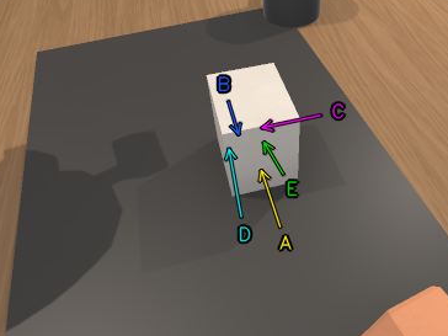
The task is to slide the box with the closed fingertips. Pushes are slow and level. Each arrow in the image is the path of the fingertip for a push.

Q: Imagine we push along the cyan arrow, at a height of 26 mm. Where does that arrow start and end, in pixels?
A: From (241, 217) to (229, 149)

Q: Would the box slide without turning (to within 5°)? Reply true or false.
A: false
